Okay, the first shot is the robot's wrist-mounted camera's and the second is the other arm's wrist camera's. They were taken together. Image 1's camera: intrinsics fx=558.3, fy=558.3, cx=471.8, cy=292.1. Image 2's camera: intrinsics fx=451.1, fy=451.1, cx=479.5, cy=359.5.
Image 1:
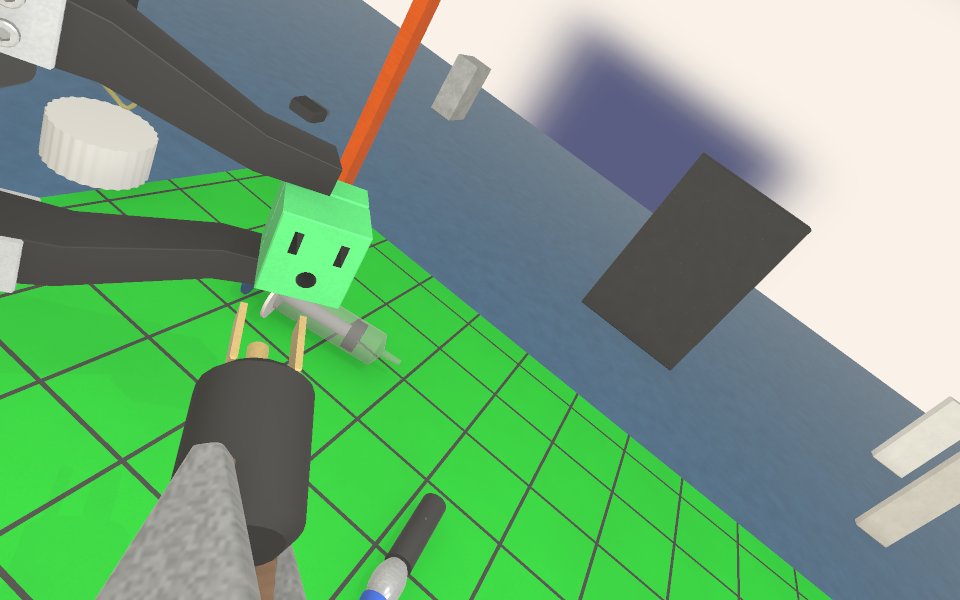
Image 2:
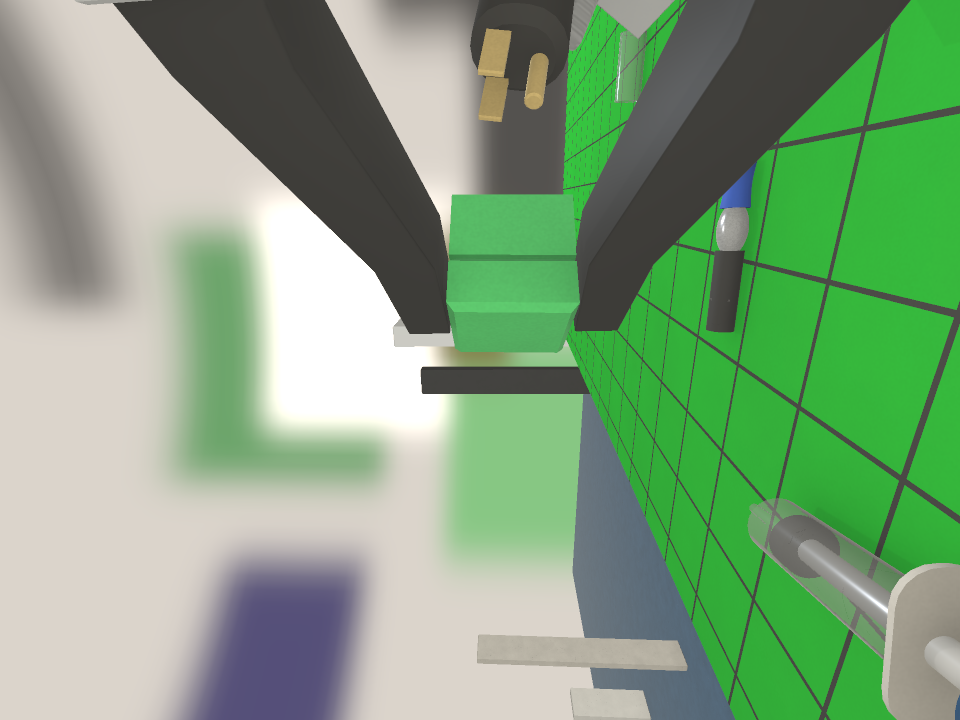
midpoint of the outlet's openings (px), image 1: (312, 264)
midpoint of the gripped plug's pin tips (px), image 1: (265, 331)
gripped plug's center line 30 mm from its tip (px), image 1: (246, 451)
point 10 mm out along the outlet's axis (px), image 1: (312, 286)
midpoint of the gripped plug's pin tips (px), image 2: (510, 100)
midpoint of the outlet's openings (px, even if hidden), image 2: (509, 228)
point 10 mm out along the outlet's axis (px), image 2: (509, 195)
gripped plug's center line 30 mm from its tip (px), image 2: (523, 21)
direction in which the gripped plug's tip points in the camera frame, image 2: [-0.15, 0.92, -0.35]
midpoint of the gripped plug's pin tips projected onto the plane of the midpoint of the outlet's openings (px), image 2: (510, 198)
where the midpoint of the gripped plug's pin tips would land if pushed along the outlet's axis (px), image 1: (274, 253)
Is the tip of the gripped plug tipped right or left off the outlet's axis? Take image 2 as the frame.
left
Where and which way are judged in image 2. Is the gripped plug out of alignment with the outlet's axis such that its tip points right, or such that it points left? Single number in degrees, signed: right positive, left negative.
-7.3
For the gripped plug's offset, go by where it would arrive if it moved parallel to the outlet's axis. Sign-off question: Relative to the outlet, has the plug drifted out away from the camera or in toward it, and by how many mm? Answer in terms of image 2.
In toward the camera, 11 mm
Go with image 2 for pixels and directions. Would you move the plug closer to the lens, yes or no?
No
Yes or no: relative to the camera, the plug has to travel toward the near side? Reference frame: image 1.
No
